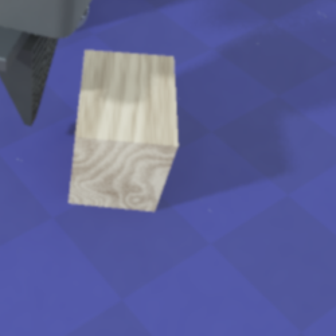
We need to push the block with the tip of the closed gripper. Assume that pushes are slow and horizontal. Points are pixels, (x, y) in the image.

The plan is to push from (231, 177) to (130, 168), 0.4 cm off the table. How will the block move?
It slides, and turns clockwise by about 15° (seen from above).
